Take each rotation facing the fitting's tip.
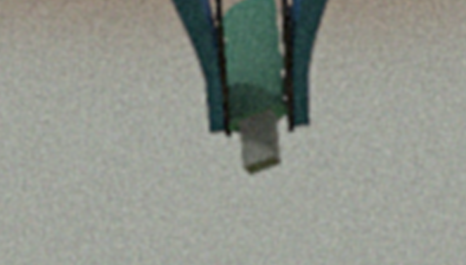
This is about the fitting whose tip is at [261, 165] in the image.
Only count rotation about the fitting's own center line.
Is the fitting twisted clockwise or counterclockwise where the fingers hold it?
counterclockwise
